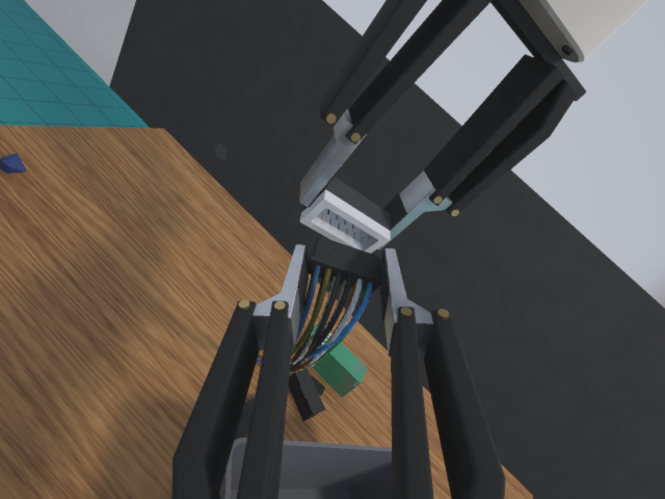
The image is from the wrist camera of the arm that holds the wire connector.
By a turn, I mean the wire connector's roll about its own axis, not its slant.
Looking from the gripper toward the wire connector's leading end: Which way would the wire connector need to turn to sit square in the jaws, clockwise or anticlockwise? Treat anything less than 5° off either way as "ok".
anticlockwise
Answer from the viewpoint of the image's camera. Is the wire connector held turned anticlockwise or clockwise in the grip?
clockwise
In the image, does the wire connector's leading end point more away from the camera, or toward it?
away
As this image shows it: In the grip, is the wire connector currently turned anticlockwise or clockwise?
clockwise
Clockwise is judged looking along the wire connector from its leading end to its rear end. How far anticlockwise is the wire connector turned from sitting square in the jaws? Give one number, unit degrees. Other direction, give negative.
19
